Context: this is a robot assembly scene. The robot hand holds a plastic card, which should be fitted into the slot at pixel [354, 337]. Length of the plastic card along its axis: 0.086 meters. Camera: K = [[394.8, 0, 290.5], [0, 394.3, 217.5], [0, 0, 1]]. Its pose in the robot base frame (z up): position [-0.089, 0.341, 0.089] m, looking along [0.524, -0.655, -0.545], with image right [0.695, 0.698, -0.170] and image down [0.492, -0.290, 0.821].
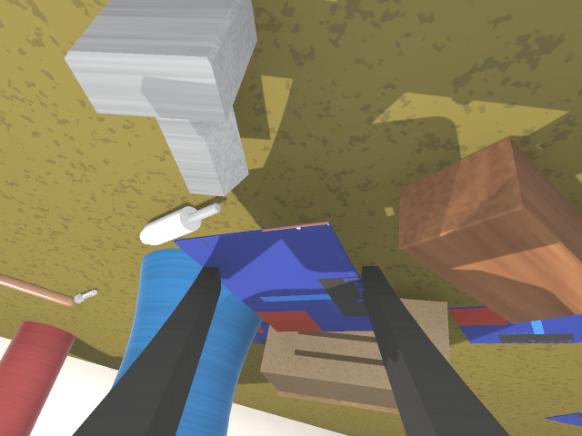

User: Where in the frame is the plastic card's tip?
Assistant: [330, 330]
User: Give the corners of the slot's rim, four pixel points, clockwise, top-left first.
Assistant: [298, 328], [416, 341], [416, 346], [297, 333]
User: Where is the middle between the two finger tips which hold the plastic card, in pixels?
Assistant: [290, 277]
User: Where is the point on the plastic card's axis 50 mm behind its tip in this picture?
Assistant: [289, 283]
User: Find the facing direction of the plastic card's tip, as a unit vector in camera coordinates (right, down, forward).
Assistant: [0.38, 0.56, 0.74]
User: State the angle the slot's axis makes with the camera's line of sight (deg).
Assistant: 18.4°
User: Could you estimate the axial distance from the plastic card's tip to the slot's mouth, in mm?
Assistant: 7.1 mm
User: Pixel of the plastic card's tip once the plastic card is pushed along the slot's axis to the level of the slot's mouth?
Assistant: [331, 335]
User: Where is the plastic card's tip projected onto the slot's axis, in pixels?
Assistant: [354, 332]
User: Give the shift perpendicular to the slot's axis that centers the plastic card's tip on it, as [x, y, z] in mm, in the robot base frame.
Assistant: [6.1, 9.1, -0.3]
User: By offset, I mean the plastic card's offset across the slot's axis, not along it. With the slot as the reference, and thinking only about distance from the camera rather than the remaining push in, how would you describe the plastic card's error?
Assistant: Further from the camera than the target
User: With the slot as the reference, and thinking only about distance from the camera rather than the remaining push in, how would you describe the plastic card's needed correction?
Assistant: Closer to the camera
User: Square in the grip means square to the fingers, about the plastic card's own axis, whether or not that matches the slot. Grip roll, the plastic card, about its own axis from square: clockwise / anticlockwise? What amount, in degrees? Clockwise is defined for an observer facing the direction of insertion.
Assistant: Clockwise, 8.0°
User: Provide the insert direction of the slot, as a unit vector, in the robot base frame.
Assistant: [0.83, -0.56, 0.00]
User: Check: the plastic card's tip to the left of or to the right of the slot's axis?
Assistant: Left
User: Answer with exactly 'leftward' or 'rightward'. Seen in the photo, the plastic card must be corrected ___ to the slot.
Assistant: rightward
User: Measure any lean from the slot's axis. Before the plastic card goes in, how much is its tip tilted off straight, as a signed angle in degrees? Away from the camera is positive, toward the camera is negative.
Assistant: -3.6°
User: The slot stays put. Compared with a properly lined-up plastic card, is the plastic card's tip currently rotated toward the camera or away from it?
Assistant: The tip is rotated 3.6° toward the camera.
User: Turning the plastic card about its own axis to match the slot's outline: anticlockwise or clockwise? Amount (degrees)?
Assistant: Clockwise, 2.5°
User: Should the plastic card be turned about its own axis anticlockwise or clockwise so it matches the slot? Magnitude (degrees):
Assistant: Clockwise, 2.5°
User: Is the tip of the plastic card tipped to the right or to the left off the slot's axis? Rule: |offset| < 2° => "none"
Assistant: Right
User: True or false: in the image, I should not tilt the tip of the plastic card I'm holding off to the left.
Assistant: False
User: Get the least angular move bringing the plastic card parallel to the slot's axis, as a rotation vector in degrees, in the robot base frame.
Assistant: [0, 0, -12]
